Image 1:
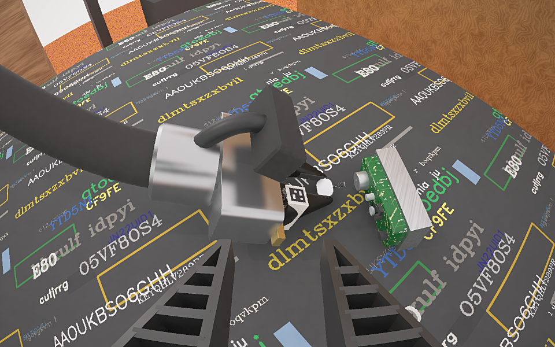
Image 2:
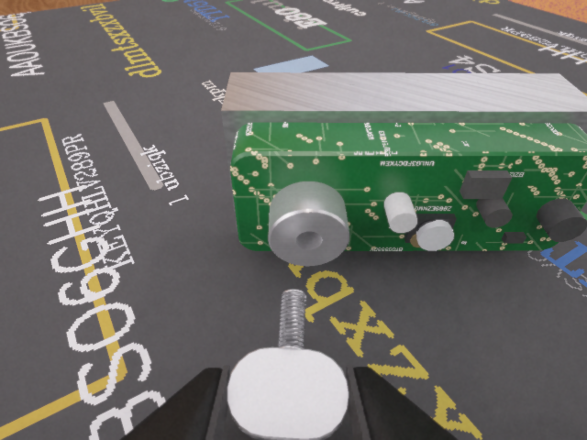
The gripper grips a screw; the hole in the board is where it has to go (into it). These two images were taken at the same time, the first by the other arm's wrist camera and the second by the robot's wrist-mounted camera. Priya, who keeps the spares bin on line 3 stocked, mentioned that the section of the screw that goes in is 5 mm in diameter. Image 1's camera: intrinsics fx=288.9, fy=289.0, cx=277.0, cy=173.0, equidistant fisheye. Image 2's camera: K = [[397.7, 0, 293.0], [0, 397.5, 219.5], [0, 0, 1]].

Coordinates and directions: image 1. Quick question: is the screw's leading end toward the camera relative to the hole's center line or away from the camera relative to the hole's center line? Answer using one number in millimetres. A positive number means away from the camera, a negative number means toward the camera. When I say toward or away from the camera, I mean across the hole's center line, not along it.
6.6

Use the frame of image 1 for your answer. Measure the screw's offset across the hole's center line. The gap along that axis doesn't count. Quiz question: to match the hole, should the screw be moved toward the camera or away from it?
Toward it

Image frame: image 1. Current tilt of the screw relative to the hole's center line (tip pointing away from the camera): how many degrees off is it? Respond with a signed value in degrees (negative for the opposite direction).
-10

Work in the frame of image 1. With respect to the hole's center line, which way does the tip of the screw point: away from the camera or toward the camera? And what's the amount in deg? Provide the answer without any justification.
10° toward

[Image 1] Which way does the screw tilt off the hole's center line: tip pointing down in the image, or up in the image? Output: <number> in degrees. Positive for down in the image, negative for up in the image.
-2
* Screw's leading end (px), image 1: [344, 184]
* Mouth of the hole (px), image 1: [356, 181]
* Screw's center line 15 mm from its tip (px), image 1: [328, 187]
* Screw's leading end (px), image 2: [294, 294]
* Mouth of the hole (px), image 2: [308, 240]
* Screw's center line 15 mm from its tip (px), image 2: [289, 371]
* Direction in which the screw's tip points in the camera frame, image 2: [0.06, -0.80, 0.60]
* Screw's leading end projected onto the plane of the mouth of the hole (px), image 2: [293, 259]
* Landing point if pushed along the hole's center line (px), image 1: [354, 182]

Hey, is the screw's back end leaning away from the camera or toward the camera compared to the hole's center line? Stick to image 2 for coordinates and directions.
Away

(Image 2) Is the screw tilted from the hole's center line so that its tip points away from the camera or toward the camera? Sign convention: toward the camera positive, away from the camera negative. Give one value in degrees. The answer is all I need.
10
